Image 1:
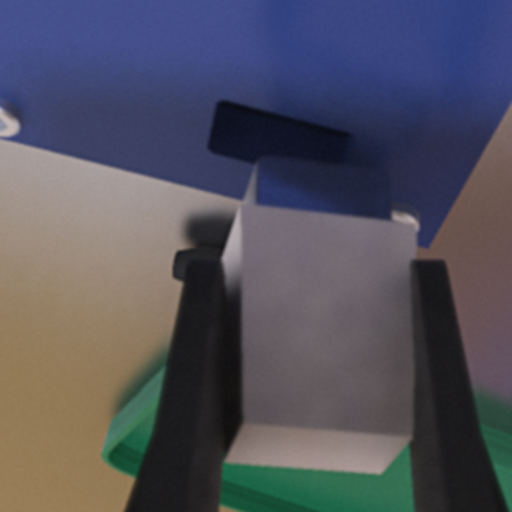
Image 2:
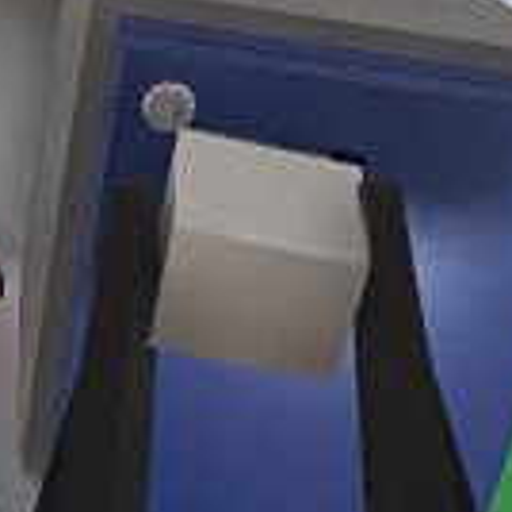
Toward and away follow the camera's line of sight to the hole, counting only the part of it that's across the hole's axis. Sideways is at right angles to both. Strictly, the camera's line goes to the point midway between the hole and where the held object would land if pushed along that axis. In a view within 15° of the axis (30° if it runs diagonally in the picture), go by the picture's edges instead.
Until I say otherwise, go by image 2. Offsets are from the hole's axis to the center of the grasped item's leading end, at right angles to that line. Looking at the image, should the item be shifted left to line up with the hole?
No

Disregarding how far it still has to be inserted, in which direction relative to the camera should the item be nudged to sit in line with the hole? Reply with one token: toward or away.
away

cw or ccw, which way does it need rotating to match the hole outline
ccw

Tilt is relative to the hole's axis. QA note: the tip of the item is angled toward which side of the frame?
Right

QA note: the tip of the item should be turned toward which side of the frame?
Left

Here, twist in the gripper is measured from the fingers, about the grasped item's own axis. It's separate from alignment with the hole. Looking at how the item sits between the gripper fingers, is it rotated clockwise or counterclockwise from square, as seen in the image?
Clockwise

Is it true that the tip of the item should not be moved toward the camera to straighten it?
No

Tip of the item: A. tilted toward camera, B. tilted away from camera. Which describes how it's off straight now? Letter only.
B

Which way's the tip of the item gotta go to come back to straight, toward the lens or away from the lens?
Toward
